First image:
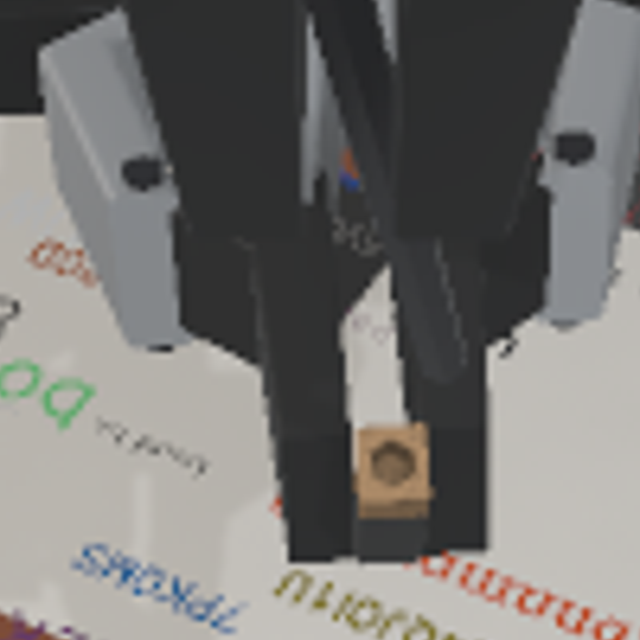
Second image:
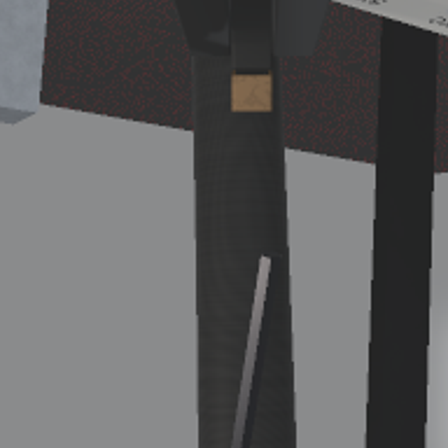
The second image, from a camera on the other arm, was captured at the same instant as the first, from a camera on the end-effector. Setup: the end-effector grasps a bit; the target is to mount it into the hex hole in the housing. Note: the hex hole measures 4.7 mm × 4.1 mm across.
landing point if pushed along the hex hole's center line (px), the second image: x=272, y=106
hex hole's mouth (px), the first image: x=392, y=463
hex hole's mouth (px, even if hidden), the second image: x=252, y=106
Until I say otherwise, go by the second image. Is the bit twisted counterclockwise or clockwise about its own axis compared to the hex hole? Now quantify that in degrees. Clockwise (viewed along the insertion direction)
Can't tell exactly from this view: somewhere between 12° clockwise and 24° counterclockwise. A closer look or another angle would help.
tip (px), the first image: x=444, y=362
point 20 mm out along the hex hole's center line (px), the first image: x=398, y=392
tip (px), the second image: x=271, y=253
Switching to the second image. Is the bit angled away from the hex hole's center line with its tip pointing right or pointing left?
right
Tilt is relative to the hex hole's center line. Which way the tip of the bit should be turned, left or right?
It should be turned to the left.
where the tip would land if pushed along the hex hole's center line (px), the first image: x=430, y=460
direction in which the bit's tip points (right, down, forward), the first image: [0.15, 0.21, 0.97]
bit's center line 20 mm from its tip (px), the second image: x=255, y=352
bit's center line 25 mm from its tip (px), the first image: x=410, y=245
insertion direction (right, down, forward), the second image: [0.00, -0.95, -0.30]
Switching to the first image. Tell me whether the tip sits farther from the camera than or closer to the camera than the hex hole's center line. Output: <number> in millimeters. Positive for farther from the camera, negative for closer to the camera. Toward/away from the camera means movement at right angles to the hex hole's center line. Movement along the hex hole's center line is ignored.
0.6
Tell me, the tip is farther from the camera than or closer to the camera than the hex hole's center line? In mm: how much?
0.6 mm farther
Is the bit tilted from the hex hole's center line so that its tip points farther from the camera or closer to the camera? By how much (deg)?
1° farther
